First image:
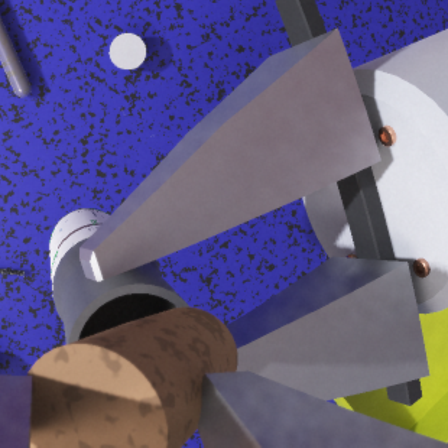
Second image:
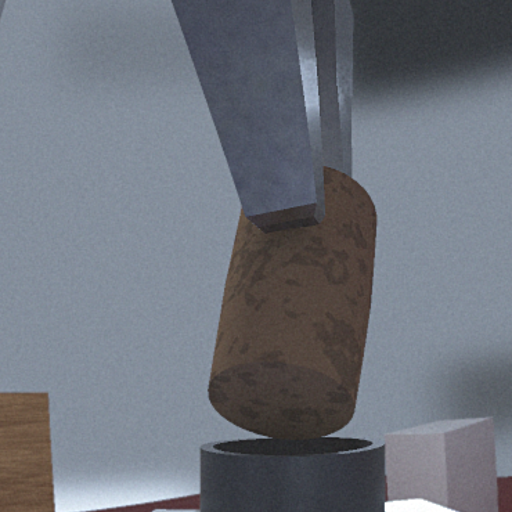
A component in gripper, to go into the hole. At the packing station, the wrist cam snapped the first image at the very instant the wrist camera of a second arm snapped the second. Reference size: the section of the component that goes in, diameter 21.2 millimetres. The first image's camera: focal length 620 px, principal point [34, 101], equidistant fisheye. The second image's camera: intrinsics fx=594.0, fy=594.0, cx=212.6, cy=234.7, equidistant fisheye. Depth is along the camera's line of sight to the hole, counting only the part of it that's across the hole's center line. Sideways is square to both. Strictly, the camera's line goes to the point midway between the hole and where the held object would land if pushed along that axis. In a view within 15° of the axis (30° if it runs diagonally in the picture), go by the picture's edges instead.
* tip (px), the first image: [188, 356]
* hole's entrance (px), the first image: [136, 349]
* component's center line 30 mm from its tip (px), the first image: [107, 411]
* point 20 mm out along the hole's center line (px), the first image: [154, 388]
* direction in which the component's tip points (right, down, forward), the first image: [0.58, 0.10, 0.81]
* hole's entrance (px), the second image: [292, 445]
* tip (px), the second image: [280, 404]
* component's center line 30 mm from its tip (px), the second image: [305, 240]
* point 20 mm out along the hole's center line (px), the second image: [290, 302]
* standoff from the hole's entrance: 6 mm
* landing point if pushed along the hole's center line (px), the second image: [280, 452]
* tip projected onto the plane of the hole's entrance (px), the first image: [181, 346]
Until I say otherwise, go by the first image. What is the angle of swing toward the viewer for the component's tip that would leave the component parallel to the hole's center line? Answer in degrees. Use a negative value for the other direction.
21
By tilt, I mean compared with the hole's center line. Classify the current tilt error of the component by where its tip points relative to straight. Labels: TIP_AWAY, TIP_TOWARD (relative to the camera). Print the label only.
TIP_AWAY
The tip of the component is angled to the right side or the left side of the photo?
It is angled to the right side.
